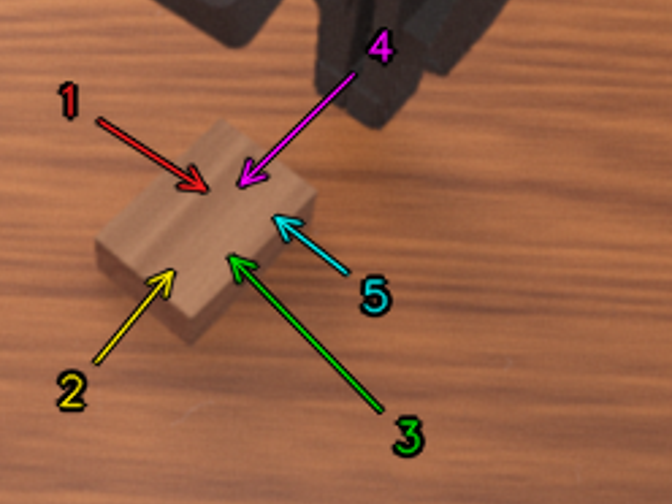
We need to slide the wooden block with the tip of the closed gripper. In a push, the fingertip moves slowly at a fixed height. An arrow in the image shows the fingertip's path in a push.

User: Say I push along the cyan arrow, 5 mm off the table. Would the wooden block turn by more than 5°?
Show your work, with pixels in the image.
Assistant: The push goes from [346, 272] to [276, 218].
In the image, it goes mostly left.
The center of mass is at [206, 230]. Projected to the push's height, it's at [205, 238].
The push's line passes above the center of mass.
Pushing left, above the center of mass, turns it counterclockwise.
Answer: Yes
